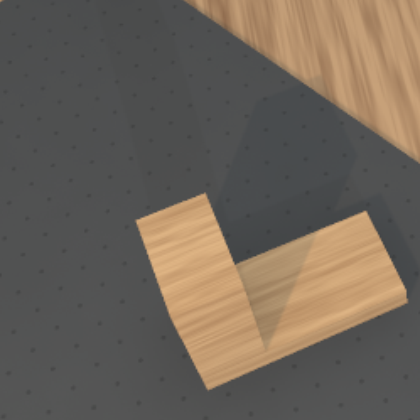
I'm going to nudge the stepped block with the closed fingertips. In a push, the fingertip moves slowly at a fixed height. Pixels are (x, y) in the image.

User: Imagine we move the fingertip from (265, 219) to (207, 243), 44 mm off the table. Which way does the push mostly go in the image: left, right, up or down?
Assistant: left

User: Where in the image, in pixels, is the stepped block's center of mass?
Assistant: (239, 292)

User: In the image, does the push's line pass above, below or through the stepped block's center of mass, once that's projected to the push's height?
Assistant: Above it

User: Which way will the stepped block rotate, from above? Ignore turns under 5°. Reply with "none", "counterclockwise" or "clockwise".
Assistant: counterclockwise
